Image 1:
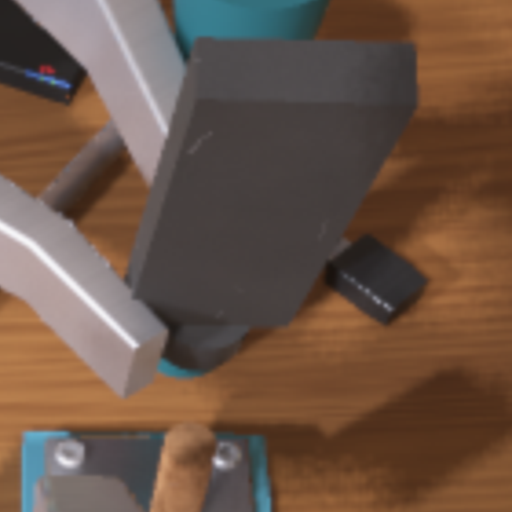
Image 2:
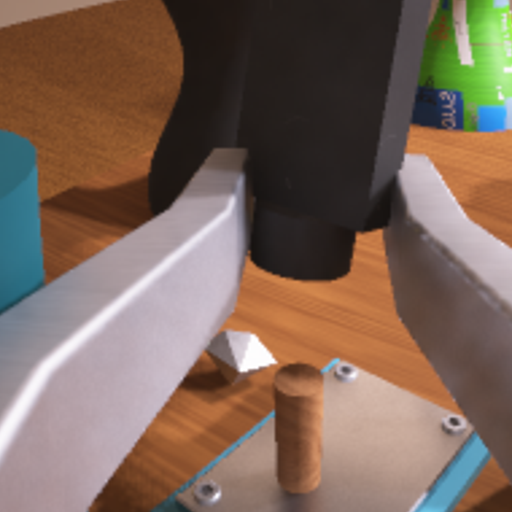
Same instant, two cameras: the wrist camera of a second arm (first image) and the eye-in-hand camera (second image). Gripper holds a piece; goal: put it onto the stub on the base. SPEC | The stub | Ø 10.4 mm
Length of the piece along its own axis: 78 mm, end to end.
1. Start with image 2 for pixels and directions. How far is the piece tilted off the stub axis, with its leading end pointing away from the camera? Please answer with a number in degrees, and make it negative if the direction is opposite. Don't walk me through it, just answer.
-13
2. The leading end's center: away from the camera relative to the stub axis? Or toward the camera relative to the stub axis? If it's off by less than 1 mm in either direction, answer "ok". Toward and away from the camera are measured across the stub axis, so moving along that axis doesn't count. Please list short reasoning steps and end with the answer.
Image 2: leading end at [299, 263], stub at [298, 379]
Image 1: leading end at [195, 325], stub at [191, 444]
Let g be the gap along the axis, d the offset away from image 2's camera, and s the offset to the right in image 2
s ≈ -0.1 mm
In image 2 it looks 20.0 mm out along the axis: 0.74 g + 0.67 d = 20.0
In image 1 it looks 20.8 mm out along the axis: 0.57 g - 0.5 d - 0.65 s = 20.8
Solving: g = 31.8 mm, d = -5.2 mm
Final answer: Toward
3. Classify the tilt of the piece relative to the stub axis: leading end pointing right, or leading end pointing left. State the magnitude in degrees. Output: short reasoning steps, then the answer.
Leading end at [299, 263]
30 mm back along its center line: [326, 90]
If it were straight, that would be at [302, 95]
The difference has a component of 24.0 px right
At about 6.32 px/mm, that's 24.0 / 6.32 = 3.8 mm
Its upper end leans asin(3.8 / 30) = 7° that way, so its leading end points left
Final answer: Left, 7 degrees
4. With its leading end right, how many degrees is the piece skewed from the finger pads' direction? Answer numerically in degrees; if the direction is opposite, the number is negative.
-7
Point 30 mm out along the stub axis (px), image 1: [212, 350]
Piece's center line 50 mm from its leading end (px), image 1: [257, 184]
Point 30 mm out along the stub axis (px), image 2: [299, 256]
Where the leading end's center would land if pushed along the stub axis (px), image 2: [298, 396]
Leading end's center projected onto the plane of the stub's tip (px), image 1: [173, 426]
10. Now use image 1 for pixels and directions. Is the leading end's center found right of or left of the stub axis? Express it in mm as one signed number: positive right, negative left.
-4.0
